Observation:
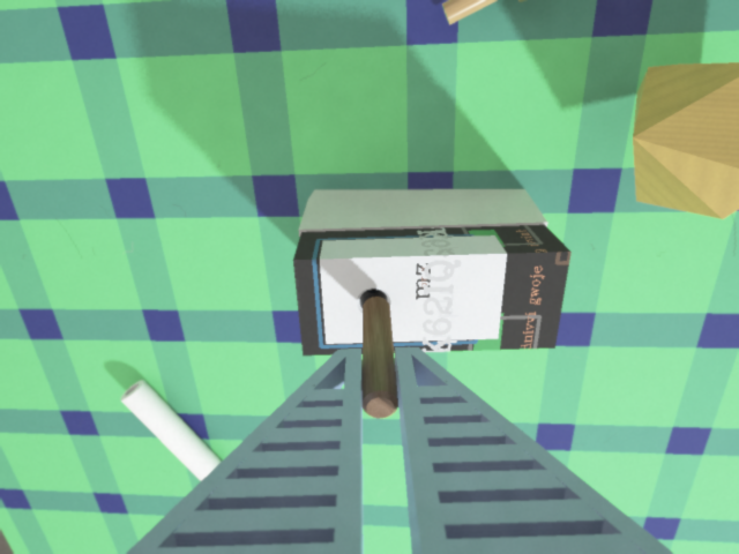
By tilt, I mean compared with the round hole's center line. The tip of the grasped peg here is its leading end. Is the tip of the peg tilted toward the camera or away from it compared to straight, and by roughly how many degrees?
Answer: Toward the camera, 2°
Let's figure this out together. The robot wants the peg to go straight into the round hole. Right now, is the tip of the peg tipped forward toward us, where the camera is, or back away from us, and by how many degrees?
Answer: Forward toward us, 2 degrees.
